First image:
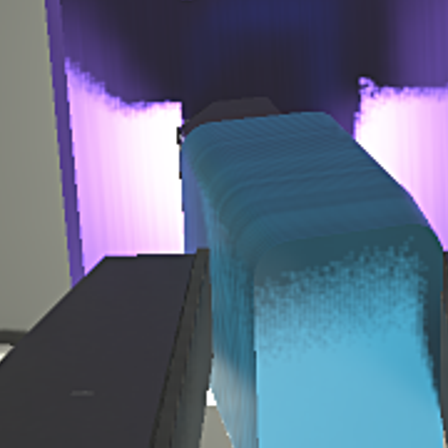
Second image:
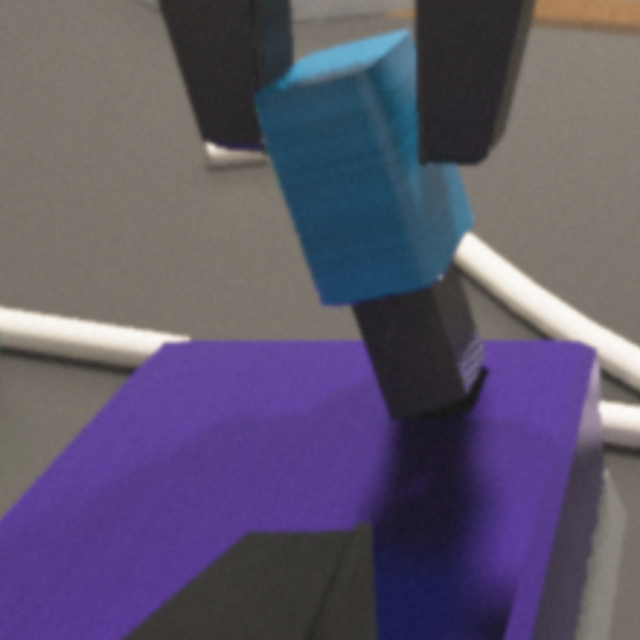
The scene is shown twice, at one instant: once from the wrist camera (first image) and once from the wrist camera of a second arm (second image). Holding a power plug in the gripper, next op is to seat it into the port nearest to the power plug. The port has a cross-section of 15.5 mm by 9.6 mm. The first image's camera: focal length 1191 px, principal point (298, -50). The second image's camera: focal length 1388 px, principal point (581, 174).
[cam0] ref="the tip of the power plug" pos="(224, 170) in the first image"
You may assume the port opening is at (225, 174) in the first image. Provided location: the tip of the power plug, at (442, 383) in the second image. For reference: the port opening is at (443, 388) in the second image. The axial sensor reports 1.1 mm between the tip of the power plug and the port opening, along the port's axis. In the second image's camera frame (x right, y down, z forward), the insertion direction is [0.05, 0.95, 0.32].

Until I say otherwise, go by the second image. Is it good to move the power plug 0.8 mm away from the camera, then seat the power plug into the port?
Not yet. Swing the power plug's tail end 12° right and 3° towards the camera, pivoting on its leading end. Then make that move, and guide it straight in.
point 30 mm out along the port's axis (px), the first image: (225, 310)
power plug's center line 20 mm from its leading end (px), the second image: (391, 233)
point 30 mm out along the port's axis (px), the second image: (421, 154)
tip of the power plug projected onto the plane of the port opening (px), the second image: (442, 392)
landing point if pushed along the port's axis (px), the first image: (224, 166)
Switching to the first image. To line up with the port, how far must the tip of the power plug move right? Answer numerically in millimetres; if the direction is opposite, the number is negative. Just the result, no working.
0.1
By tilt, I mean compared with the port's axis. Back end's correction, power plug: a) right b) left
b
